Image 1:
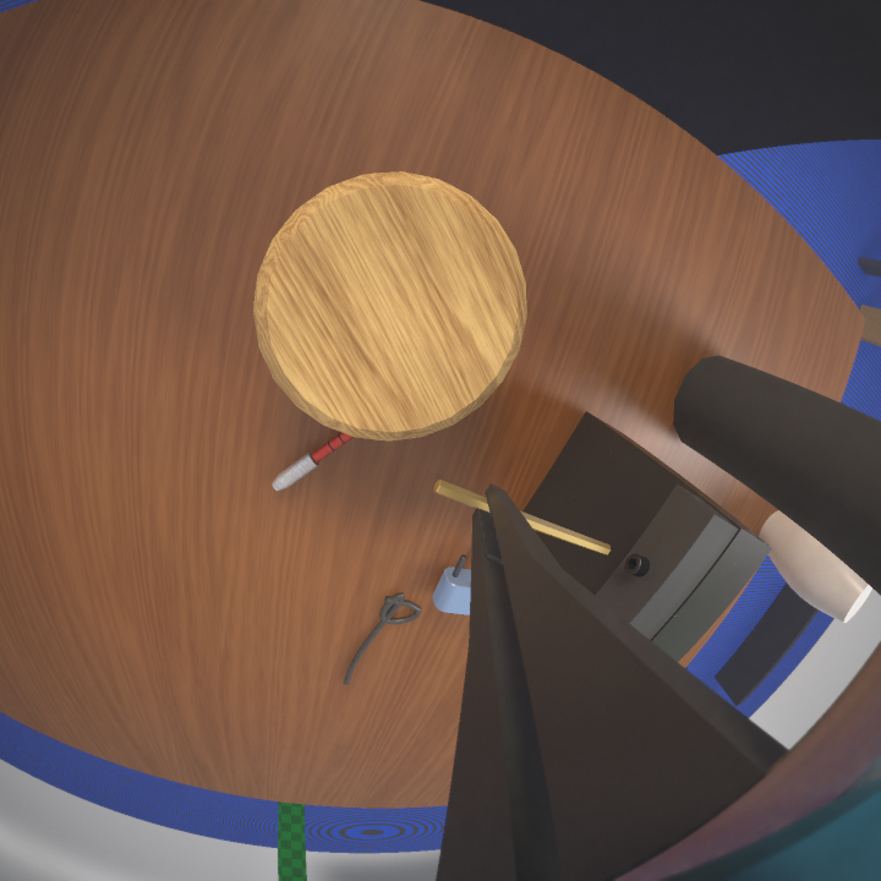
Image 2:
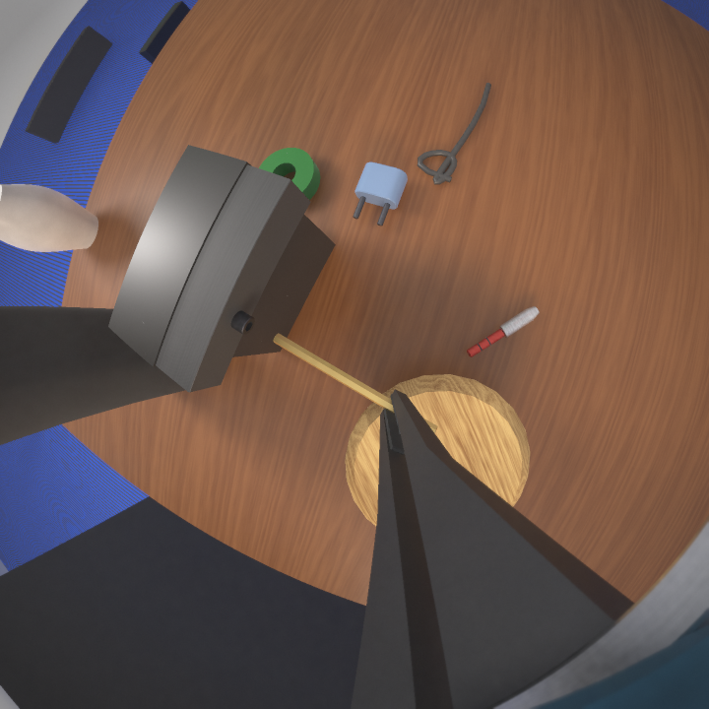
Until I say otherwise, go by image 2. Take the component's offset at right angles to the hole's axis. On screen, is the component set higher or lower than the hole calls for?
higher
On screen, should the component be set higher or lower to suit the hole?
lower
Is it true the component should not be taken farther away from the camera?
Yes
